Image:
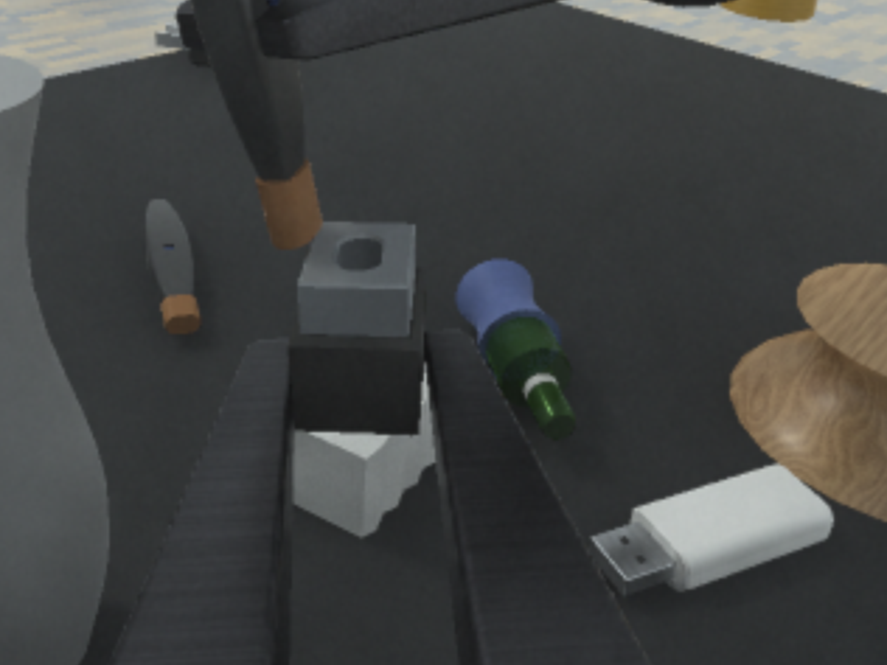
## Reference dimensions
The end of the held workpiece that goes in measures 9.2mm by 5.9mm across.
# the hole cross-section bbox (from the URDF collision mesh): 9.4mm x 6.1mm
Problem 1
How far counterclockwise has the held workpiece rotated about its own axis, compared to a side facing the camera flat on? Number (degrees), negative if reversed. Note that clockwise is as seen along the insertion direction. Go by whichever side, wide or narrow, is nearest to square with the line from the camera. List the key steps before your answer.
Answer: Across its tip, its midline runs from x=280, y=234 to x=315, y=234
Square to the camera, that would run from x=278, y=239 to x=317, y=229
So it's rolled about 30° clockwise
=> -30

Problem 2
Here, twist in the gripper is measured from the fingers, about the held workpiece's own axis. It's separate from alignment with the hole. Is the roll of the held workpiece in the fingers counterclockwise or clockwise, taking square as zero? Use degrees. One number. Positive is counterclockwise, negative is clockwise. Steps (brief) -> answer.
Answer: Across its tip, its midline runs from x=280, y=234 to x=315, y=234
Square in the fingers, that would run from x=284, y=230 to x=311, y=238
So it's rolled about 22° counterclockwise
=> 22

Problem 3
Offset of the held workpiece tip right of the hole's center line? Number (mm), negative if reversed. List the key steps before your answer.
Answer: Tip at x=297, y=234, hole at x=359, y=251
Gap along the axis ≈ 0.6 mm
Pushed straight in, it lands at x=298, y=238
Its miss has a component of 60.8 px left
Scale that way ≈ 7.23 px/mm
Offset = 60.8 / 7.23 = 8.4 mm
=> -8.4

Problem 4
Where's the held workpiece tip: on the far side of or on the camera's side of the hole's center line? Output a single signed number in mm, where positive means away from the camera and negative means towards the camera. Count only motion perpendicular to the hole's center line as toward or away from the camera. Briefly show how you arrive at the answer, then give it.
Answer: Tip at x=297, y=234, hole at x=359, y=251
Gap along the axis ≈ 0.6 mm
Pushed straight in, it lands at x=298, y=238
Its miss has a component of 16.0 px away from the camera
Scale that way ≈ 3.49 px/mm
Offset = 16.0 / 3.49 = 4.6 mm
=> 4.6

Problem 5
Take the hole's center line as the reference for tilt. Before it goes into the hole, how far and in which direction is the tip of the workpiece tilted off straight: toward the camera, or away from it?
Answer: 2° toward the camera

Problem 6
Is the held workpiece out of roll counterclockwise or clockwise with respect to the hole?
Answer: Clockwise

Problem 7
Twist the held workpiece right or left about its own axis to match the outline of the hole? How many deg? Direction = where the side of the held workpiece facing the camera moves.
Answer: Right, 15°
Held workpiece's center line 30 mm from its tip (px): x=248, y=26
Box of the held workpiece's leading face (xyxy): [273, 219, 322, 249]
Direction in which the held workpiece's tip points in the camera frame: [0.17, 0.88, 0.45]
